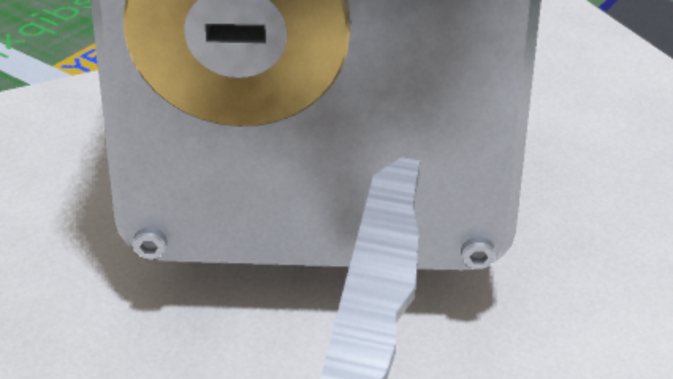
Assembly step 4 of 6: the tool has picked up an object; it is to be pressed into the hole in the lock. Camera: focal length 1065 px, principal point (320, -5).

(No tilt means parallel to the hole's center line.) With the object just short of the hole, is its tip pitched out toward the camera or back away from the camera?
Out toward the camera
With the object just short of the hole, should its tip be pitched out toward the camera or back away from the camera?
Back away from the camera
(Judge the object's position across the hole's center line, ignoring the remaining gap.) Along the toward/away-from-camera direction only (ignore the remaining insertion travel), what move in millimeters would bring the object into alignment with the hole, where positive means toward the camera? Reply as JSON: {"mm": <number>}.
{"mm": 2}
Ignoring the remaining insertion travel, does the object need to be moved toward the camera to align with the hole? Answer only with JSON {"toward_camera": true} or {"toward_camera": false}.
{"toward_camera": true}
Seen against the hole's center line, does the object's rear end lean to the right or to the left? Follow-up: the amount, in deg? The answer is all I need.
left, 10°
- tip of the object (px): (410, 164)
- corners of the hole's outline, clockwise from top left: (205, 23), (265, 24), (266, 43), (206, 41)
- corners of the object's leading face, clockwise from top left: (401, 157), (420, 160), (419, 172), (400, 169)
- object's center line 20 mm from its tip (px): (372, 327)
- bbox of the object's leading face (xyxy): [400, 157, 420, 172]
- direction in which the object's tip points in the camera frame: [0.24, -0.68, 0.70]
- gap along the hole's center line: 21 mm
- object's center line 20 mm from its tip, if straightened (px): (417, 293)
